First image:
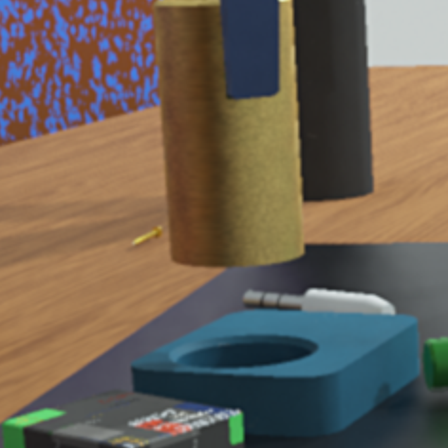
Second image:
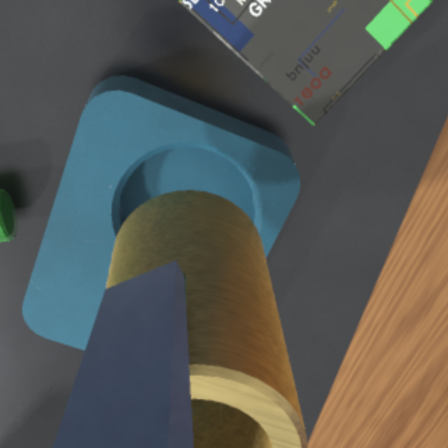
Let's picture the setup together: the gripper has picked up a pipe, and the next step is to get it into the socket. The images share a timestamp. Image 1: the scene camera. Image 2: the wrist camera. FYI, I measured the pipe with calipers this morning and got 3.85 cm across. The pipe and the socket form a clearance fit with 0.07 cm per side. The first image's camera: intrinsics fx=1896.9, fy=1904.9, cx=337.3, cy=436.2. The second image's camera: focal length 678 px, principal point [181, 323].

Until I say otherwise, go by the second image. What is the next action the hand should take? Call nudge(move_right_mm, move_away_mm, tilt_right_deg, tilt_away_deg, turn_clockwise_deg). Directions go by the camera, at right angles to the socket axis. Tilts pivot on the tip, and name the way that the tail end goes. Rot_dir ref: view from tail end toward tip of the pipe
nudge(-0.1, 0.1, 0, 0, 0)
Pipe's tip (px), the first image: [237, 255]
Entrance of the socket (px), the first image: [243, 351]
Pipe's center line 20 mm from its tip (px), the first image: [233, 185]
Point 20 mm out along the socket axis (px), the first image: [239, 283]
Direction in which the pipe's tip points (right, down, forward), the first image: [0.05, 0.96, 0.27]
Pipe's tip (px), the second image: [188, 261]
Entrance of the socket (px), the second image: [187, 216]
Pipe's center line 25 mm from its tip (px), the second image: [189, 312]
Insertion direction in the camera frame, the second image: [0.00, -0.54, 0.84]
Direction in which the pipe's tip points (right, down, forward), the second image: [0.00, -0.54, 0.84]
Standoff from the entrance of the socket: 28 mm
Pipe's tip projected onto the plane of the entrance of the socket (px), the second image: [187, 216]
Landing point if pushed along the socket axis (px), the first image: [243, 351]
